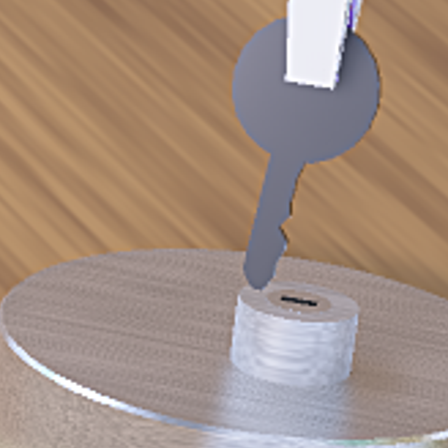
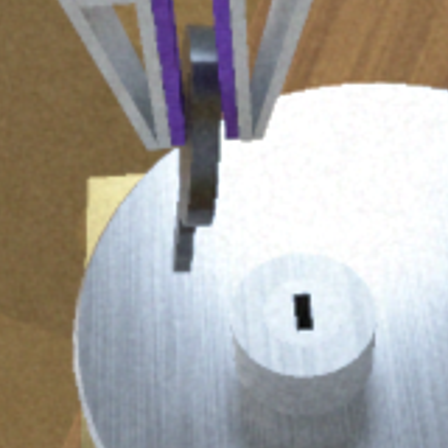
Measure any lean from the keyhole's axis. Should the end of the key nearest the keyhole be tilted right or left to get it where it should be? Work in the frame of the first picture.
right
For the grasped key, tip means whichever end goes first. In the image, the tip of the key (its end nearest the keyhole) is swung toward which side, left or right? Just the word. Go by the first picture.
left
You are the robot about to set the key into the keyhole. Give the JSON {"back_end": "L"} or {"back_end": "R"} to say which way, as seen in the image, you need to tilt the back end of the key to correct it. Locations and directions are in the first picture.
{"back_end": "L"}
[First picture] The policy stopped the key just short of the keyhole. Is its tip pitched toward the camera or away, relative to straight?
Its tip is pitched toward the camera.
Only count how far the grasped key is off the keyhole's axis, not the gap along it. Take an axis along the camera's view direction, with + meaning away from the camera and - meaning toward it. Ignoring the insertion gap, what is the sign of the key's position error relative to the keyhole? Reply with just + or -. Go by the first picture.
-
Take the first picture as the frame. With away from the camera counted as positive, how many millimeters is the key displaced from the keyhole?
-18.1 mm
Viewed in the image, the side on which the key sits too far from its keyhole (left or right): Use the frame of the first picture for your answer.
Left
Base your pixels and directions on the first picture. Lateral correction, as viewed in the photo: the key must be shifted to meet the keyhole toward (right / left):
Right
